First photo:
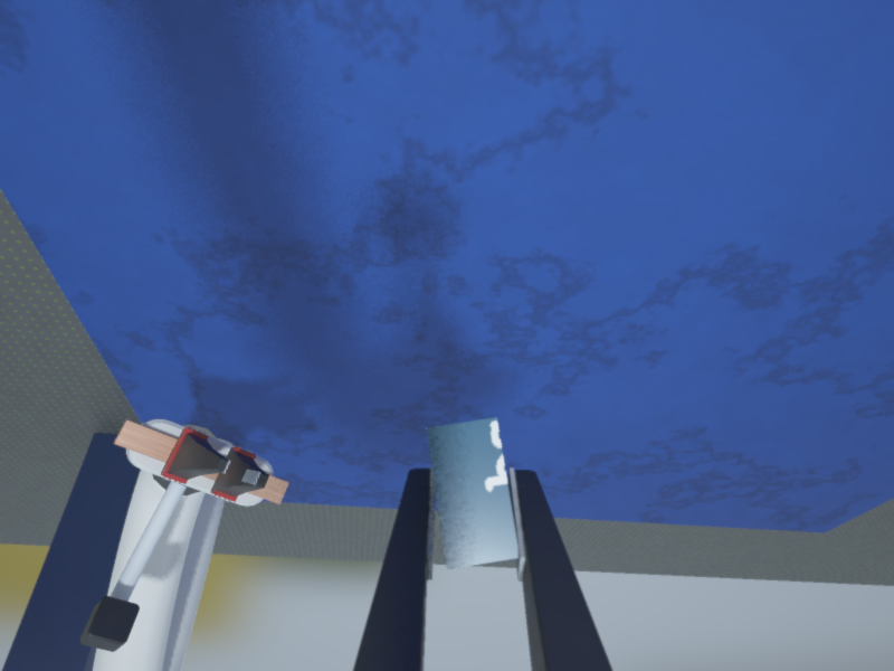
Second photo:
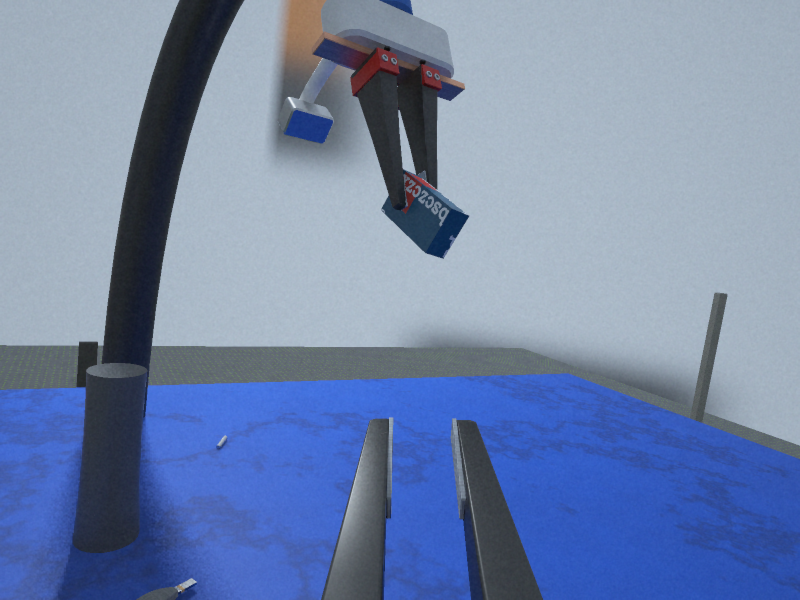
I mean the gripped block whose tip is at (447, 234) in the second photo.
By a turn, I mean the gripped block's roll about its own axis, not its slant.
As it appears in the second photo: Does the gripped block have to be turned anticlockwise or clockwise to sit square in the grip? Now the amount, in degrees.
9° anticlockwise
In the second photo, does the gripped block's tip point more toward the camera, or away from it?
Toward
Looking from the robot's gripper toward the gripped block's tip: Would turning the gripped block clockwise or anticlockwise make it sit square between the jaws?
Clockwise
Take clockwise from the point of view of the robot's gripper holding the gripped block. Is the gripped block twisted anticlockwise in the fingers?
Yes
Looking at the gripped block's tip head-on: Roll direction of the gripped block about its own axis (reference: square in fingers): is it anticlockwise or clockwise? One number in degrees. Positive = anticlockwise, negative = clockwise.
-9
